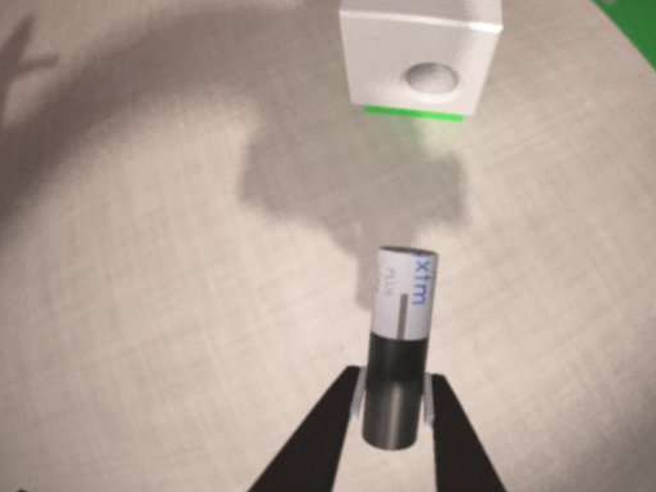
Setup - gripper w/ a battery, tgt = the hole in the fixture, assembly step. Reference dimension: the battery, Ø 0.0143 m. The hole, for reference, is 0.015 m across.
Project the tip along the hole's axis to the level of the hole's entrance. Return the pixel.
[424, 88]
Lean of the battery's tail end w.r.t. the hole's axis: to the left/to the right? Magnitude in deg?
0°
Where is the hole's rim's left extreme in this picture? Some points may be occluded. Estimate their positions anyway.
[404, 81]
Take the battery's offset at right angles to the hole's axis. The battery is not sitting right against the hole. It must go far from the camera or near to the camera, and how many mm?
Near to the camera, by 2 mm.
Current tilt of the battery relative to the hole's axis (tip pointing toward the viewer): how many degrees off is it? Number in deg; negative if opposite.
19
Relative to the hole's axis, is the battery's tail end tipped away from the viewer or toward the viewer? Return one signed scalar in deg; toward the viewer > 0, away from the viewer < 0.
-19
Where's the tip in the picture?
[408, 249]
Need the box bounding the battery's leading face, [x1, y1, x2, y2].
[377, 245, 439, 254]
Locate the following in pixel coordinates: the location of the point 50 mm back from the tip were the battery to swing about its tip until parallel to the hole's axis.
[386, 464]
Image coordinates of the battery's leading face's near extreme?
[407, 252]
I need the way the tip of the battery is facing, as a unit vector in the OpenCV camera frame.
[0.10, -0.99, 0.07]
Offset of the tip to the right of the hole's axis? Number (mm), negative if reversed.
-2
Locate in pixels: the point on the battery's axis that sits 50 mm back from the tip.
[389, 437]
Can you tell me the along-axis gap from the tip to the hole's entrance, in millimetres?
46 mm
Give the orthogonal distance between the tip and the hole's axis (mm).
3 mm
